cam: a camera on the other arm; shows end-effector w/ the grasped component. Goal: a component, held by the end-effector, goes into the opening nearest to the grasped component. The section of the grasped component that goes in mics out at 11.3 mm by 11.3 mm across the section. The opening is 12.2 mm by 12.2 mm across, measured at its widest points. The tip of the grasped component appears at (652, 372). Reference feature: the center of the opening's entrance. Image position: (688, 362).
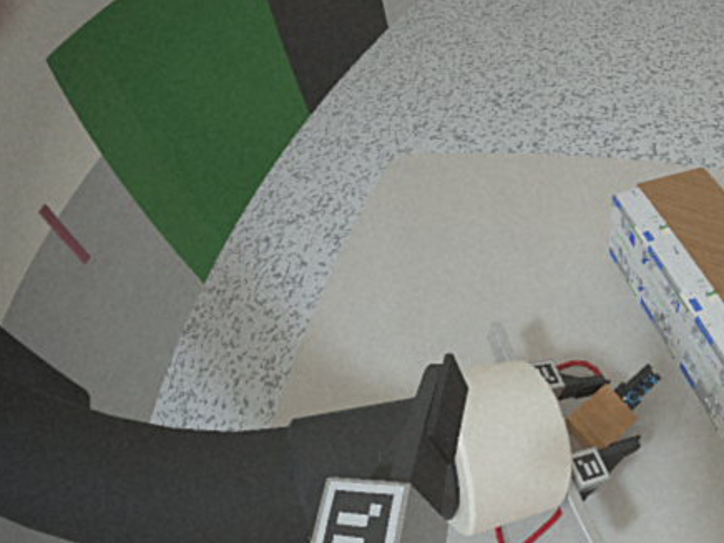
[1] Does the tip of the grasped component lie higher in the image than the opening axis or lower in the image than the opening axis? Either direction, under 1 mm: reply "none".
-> higher
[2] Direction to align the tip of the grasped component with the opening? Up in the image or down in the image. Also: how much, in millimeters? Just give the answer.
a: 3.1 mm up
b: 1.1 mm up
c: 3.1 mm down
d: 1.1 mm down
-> c
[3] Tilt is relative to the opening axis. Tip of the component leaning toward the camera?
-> No
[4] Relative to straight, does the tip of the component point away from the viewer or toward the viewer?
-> away
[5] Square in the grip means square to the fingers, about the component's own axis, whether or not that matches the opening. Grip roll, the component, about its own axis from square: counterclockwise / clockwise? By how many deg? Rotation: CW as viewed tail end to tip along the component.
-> Can't tell exactly from this view: probably between 33° clockwise and 5° counterclockwise. I'd look again from closer, or from another side.
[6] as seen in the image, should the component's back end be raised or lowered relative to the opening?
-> it should be raised.
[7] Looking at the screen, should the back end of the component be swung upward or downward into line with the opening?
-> upward
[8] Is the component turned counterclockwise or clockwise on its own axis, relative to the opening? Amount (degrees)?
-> Can't tell exactly from this view: somewhere between 49° clockwise and 11° clockwise. I'd look again from closer, or from another side.
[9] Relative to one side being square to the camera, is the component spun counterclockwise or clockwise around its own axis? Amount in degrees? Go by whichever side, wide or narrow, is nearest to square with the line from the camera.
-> Can't tell exactly from this view: somewhere between 22° clockwise and 17° counterclockwise. A closer look or another angle would help.
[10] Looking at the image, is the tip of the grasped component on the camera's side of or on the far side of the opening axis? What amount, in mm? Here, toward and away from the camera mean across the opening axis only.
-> Unclear from this view: probably between 8.0 mm to the camera's side and 3.0 mm to the far side. A closer look or another angle would help.
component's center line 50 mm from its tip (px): (586, 433)
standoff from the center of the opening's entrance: 22.7 mm
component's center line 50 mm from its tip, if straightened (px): (569, 408)
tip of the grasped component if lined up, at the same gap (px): (653, 378)
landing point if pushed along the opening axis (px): (687, 357)
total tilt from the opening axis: 19°
